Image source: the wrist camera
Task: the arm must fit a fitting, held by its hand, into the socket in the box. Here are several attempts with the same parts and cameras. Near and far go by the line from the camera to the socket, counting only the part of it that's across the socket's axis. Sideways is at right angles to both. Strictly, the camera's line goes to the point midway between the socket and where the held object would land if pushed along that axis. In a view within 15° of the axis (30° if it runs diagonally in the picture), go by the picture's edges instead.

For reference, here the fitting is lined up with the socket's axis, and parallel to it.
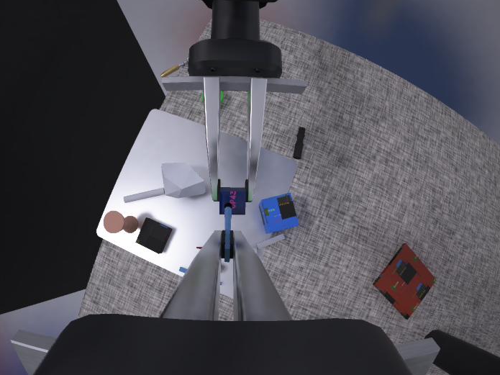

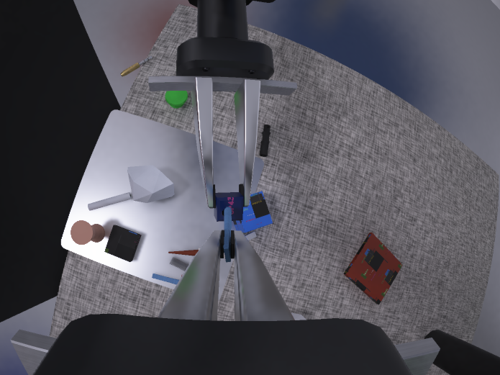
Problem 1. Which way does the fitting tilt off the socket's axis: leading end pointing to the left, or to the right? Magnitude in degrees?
9° right
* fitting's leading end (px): [228, 209]
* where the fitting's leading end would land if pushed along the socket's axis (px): [227, 209]

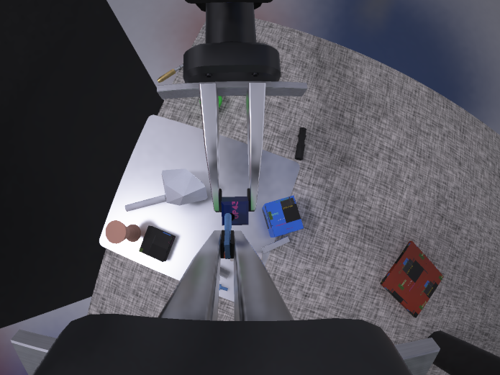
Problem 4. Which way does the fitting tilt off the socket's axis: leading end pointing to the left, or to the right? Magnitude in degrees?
0°
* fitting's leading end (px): [228, 216]
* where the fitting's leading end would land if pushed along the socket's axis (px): [228, 216]

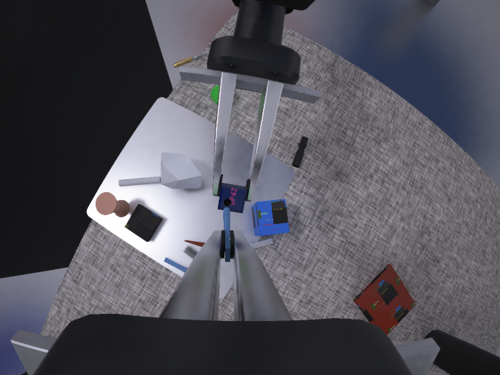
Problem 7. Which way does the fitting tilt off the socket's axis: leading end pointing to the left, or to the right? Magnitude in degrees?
1° left
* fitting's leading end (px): [226, 210]
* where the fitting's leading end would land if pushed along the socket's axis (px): [226, 206]

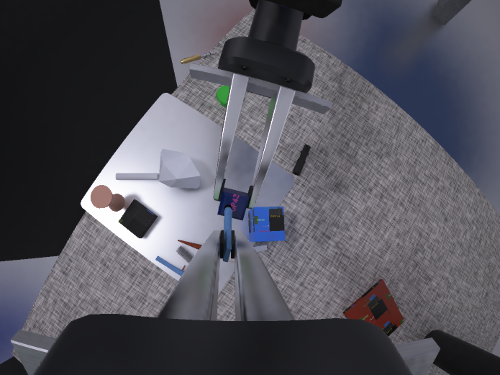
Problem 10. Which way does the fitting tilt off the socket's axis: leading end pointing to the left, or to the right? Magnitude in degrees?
0°
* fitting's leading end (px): [228, 210]
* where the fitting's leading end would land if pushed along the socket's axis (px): [228, 208]

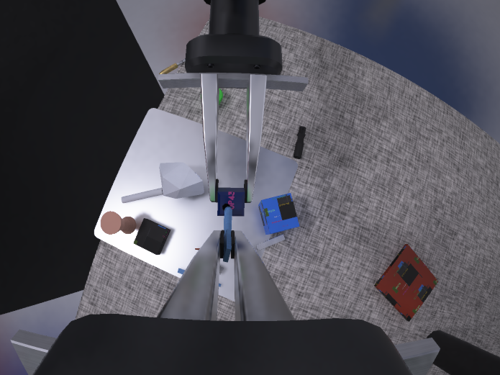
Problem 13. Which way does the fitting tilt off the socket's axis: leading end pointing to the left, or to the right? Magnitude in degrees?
0°
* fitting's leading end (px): [228, 209]
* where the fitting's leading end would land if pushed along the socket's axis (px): [228, 209]
